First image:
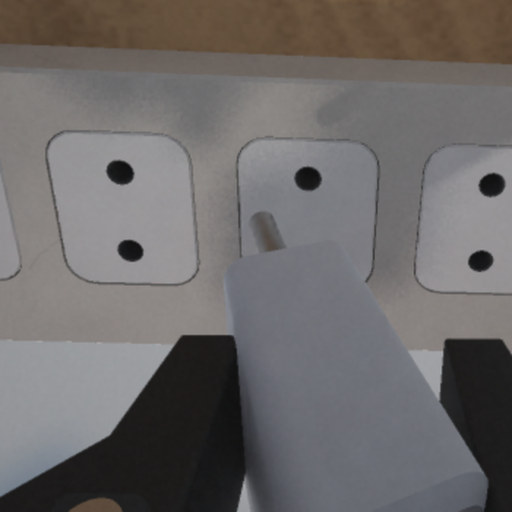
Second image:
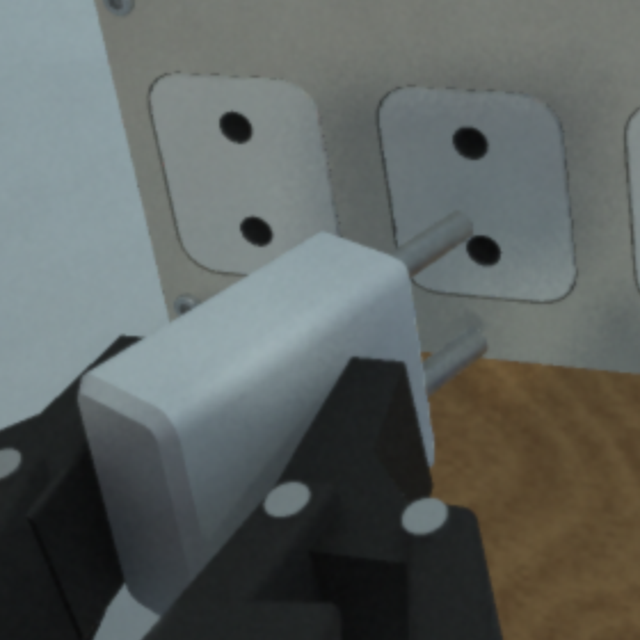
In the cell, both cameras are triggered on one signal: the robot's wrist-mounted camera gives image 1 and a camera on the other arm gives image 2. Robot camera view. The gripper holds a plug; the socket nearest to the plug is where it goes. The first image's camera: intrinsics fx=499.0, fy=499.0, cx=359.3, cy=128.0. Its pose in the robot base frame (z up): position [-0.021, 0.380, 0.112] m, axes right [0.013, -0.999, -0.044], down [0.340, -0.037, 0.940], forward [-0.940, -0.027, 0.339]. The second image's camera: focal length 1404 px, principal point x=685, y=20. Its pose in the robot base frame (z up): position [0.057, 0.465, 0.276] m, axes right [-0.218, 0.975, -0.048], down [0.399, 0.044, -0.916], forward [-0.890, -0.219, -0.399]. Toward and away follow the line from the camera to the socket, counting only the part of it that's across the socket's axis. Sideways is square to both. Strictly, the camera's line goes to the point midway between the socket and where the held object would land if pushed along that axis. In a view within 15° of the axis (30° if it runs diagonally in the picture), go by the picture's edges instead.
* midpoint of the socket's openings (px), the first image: x=307, y=218
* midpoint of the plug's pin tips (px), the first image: x=262, y=267
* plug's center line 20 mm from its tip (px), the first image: x=291, y=348
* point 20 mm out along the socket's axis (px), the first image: x=298, y=275
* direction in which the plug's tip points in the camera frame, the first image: [-0.37, -0.35, 0.86]
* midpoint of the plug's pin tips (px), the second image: x=471, y=282
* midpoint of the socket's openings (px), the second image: x=477, y=198
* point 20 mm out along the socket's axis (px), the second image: x=427, y=270
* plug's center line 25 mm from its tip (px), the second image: x=338, y=377
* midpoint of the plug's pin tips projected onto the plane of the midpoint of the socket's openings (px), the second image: x=517, y=209
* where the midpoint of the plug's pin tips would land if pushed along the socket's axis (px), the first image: x=278, y=211

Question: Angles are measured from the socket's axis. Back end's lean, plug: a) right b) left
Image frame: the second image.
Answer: b

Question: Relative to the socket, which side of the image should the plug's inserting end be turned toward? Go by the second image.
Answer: Left

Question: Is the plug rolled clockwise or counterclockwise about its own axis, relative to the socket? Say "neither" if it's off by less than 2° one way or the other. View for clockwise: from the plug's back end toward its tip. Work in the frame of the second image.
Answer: neither

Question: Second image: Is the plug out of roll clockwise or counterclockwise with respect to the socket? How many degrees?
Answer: 1° counterclockwise
